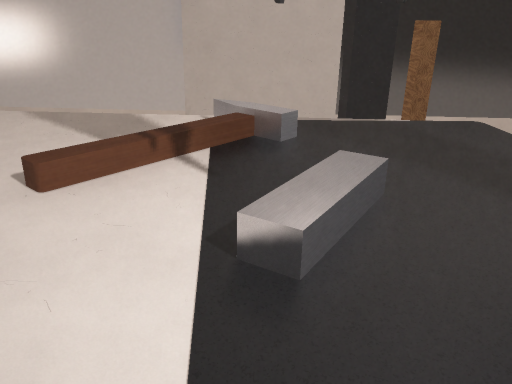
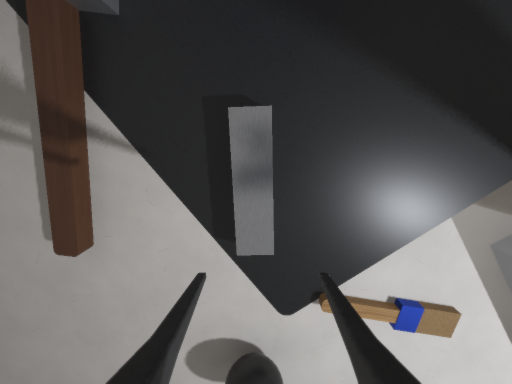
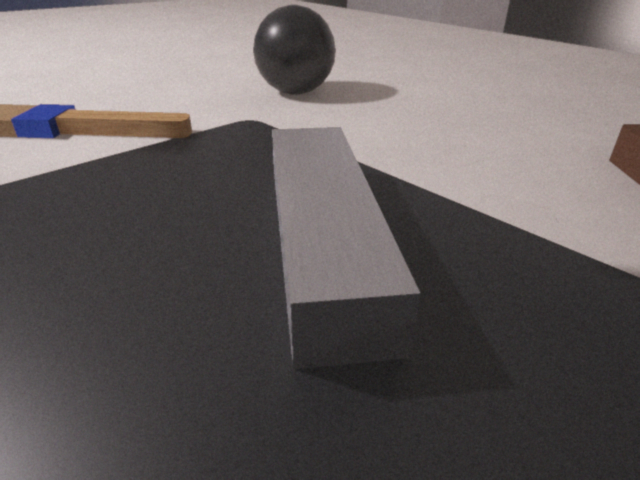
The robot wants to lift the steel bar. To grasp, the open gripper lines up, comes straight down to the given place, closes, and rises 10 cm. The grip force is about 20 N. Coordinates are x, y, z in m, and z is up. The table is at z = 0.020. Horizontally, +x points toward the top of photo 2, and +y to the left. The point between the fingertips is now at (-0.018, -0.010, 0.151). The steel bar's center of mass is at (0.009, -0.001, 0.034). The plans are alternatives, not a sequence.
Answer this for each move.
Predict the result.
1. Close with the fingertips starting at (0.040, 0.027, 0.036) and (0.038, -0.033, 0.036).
It swings in the fingers, since they grip too far from its center of mass.
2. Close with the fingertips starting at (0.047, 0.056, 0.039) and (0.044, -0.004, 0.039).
A finger hits the steel bar on the way in.
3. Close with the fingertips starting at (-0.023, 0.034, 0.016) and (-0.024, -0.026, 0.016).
A finger hits the table on the way in.
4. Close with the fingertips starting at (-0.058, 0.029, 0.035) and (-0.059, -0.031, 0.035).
It swings in the fingers, since they grip too far from its center of mass.
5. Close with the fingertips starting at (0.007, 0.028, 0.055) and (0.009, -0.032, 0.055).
The fingers miss it, and close on air.
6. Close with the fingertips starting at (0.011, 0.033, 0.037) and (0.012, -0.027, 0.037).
It's held firmly, and lifts cleanly.
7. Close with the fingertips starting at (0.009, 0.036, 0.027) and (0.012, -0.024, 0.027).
It's held firmly, and lifts cleanly.
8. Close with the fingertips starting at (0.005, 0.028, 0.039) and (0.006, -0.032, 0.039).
It's held firmly, and lifts cleanly.
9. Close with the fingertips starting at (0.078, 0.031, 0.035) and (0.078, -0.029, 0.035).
It swings in the fingers, since they grip too far from its center of mass.
